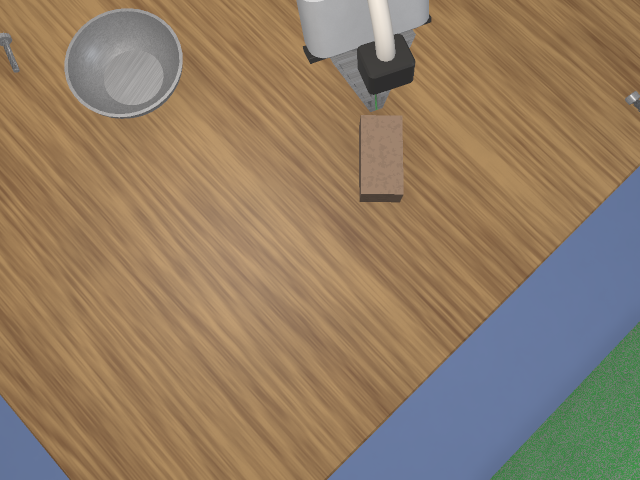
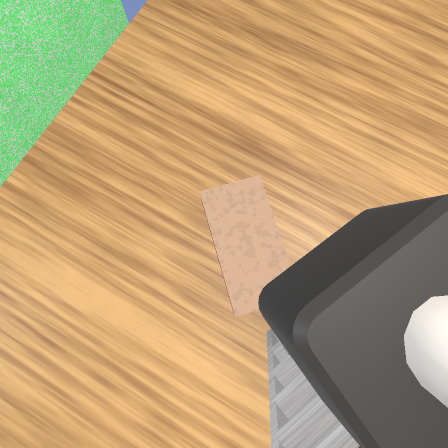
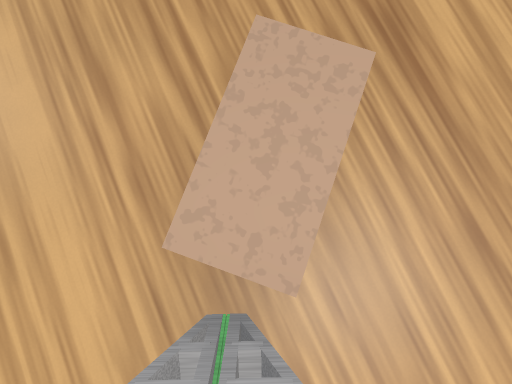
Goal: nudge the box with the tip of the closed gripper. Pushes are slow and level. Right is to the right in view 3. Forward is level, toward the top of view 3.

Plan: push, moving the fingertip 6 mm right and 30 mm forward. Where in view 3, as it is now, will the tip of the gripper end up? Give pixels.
(245, 236)

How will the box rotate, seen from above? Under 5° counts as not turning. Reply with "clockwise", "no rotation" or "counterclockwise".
no rotation

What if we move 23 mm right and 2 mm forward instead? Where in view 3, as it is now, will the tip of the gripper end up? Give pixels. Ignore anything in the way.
(300, 323)
